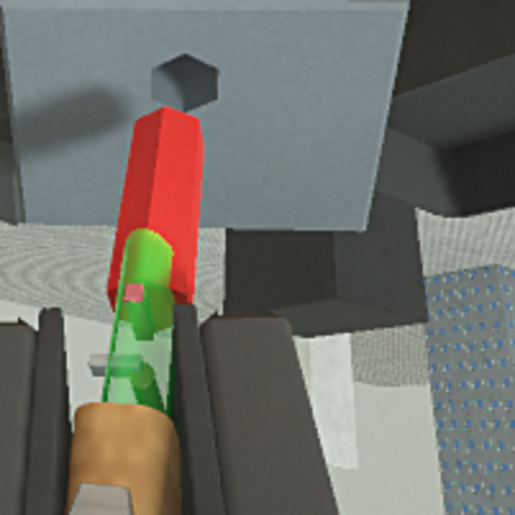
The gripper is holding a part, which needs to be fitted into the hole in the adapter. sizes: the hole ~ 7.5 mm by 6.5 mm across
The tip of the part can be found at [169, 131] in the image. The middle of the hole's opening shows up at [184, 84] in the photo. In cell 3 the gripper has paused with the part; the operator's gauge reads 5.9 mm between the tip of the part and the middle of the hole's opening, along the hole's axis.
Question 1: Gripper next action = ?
Tilt the part's tail end 7° right and 5° towards the camera, pivoting on its leading end. Twist it 9° clockwise, as seen from its tail end. Move the part 1.6 mm right and 0.7 mm towards the camera. Then push it straight in.
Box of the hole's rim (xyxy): [151, 55, 218, 111]
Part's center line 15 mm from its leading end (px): [152, 281]
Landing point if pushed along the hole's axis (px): [168, 89]
